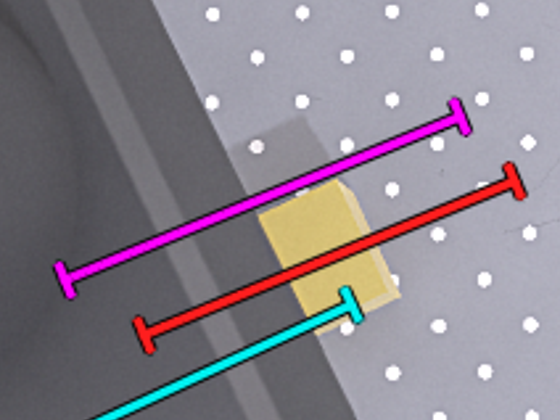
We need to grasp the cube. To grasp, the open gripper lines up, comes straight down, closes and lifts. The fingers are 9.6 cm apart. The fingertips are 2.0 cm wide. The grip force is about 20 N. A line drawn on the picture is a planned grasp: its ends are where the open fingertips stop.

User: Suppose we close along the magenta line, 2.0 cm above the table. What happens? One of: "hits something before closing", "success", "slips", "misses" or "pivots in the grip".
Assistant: success
